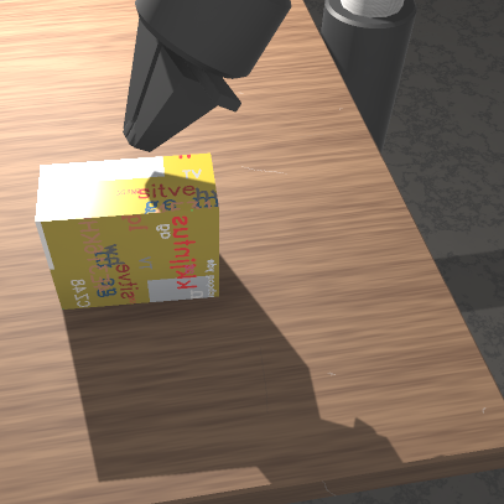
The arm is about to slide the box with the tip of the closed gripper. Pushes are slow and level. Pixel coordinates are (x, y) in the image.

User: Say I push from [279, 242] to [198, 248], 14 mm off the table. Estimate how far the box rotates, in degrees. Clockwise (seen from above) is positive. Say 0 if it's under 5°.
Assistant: 0
